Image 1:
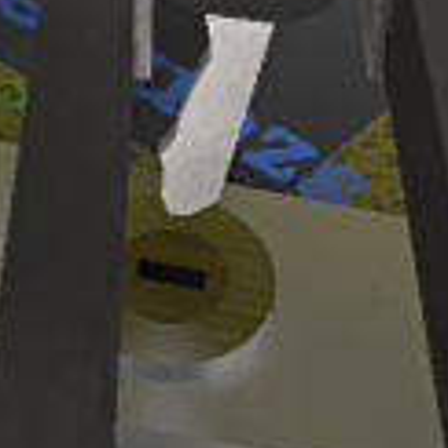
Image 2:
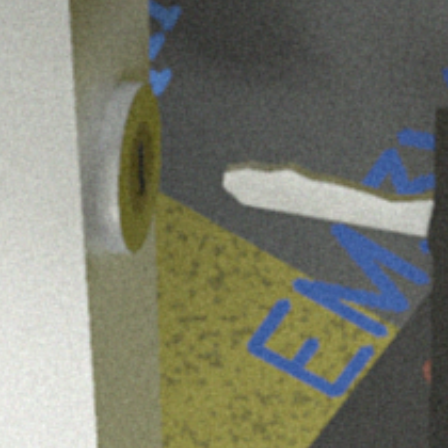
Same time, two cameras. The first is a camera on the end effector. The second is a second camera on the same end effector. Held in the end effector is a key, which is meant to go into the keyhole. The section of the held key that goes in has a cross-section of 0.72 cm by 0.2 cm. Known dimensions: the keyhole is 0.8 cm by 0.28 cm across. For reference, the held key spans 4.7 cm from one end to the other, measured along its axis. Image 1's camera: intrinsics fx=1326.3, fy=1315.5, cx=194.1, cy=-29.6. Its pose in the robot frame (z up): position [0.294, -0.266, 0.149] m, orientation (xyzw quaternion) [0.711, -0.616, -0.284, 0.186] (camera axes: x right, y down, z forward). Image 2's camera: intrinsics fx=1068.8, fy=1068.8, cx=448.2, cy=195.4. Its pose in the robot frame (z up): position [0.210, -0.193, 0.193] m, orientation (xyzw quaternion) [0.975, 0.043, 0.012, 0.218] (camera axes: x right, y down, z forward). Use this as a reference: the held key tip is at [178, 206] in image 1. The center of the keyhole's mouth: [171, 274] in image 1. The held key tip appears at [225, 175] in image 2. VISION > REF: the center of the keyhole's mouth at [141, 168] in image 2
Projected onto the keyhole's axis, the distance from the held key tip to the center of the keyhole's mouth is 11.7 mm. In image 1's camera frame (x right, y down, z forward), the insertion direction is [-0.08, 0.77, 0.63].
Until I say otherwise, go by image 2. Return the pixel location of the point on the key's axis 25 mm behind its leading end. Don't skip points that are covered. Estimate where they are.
[402, 207]

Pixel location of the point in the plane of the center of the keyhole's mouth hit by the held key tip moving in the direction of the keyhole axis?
[141, 168]

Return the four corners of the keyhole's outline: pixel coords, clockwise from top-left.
[142, 138], [144, 190], [139, 198], [137, 146]

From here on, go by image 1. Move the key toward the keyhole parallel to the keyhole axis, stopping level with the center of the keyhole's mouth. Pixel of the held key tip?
[171, 274]

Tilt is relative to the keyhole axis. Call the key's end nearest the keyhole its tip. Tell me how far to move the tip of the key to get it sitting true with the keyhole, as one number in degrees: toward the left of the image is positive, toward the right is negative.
-6°

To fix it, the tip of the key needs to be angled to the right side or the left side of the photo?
It needs to be angled to the right side.

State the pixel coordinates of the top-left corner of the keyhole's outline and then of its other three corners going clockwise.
[139, 258], [208, 271], [204, 291], [133, 278]

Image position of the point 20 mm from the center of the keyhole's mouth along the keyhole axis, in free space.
[184, 153]

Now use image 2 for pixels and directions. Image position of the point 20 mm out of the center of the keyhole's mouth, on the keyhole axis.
[285, 180]

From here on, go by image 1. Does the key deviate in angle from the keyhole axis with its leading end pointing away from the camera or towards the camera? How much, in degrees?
0°

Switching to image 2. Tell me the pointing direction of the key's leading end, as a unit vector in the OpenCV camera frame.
[-0.98, -0.18, -0.09]

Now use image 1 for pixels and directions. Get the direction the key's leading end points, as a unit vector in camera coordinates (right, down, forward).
[-0.19, 0.75, 0.63]

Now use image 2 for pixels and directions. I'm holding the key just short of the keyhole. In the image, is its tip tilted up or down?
Up

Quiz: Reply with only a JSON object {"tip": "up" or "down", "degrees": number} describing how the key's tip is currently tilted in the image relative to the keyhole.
{"tip": "up", "degrees": 6}
